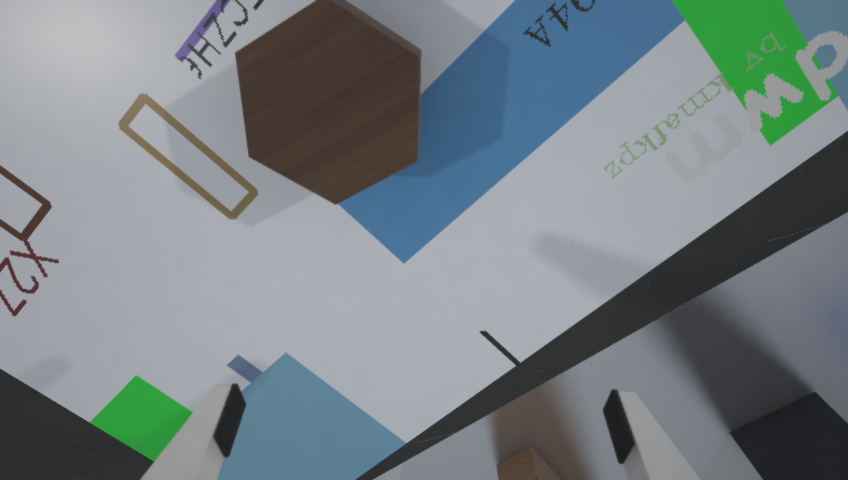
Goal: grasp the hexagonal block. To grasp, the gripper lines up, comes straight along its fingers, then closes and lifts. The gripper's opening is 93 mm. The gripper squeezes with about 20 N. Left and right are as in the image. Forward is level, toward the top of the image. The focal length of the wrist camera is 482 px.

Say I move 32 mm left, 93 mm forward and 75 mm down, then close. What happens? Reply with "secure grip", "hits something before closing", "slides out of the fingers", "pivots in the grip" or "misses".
slides out of the fingers
